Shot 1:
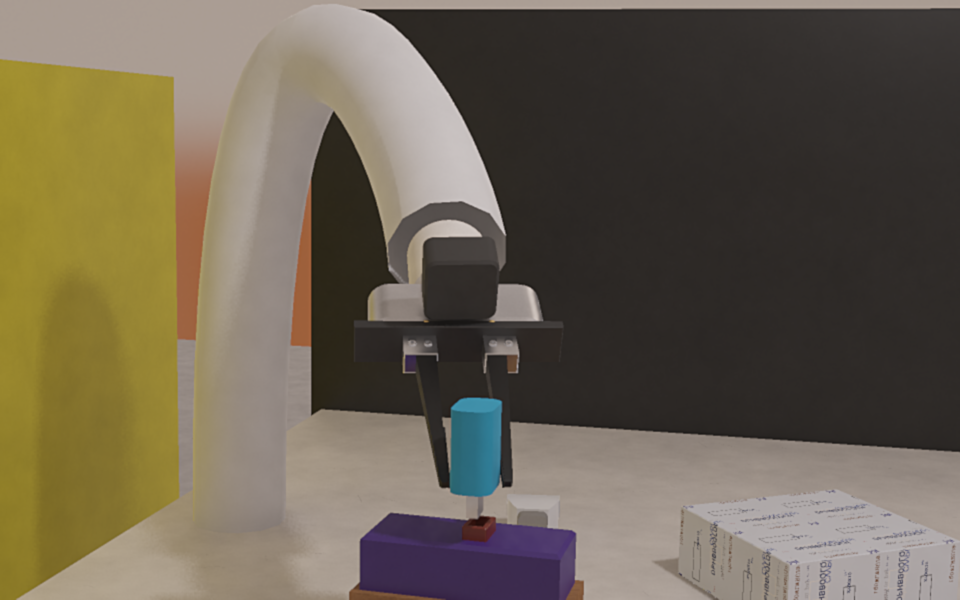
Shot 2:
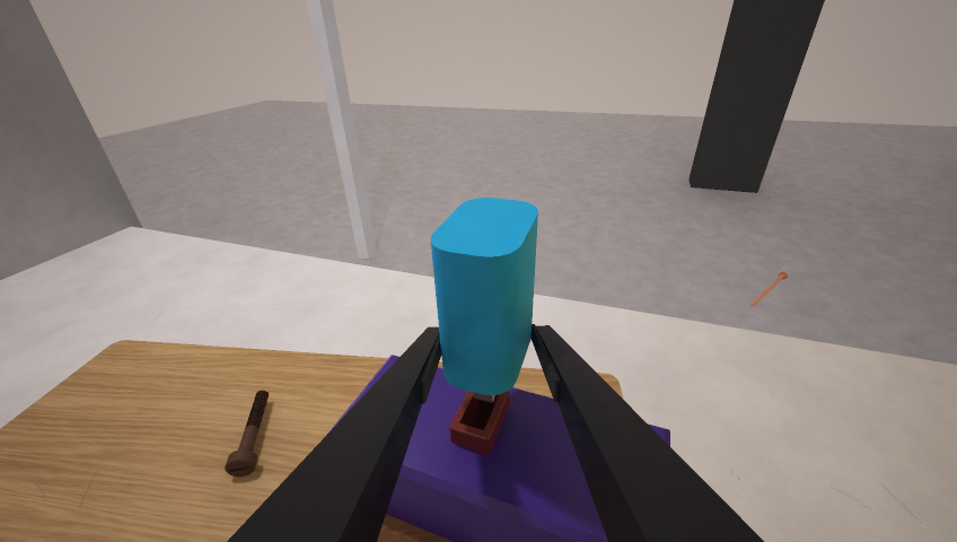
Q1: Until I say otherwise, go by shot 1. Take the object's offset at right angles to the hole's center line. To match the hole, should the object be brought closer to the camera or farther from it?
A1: Farther
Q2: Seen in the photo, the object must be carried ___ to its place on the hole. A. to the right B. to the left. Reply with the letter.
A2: A
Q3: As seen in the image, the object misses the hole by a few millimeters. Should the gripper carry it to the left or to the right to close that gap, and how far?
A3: To the right, 2.2 mm
